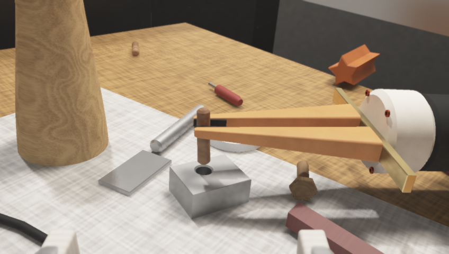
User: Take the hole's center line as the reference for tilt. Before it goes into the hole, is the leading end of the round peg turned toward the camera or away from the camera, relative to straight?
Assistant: toward
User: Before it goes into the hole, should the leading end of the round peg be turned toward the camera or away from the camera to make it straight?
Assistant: away
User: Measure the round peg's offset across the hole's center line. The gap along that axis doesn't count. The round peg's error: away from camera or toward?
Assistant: Toward the camera.
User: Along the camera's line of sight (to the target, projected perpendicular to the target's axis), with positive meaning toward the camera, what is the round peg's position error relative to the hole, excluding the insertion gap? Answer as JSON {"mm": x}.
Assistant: {"mm": 2.1}
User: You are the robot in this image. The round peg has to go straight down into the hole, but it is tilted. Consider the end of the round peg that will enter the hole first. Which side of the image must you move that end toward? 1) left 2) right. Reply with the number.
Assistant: 1
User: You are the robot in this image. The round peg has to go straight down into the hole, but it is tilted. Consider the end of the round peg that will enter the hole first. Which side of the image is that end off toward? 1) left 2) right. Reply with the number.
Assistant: 2
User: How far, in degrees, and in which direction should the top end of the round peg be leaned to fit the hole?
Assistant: 4° to the right
